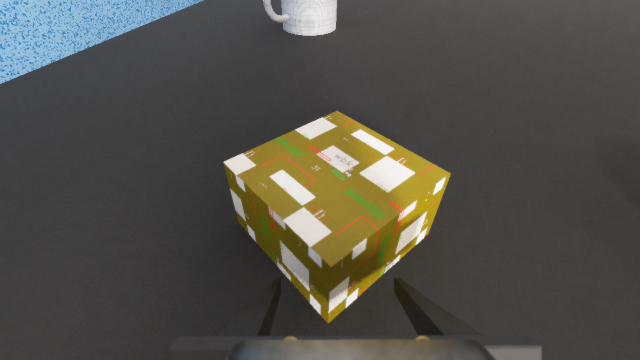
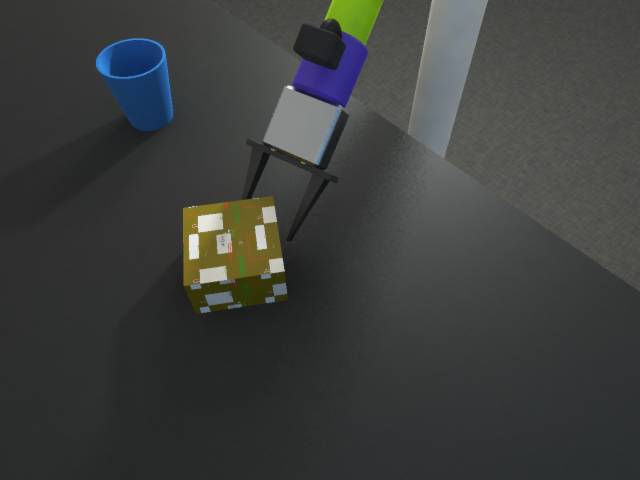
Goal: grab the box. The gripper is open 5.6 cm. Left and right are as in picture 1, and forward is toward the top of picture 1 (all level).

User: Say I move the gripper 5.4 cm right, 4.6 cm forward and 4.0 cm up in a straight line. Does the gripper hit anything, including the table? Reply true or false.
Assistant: true
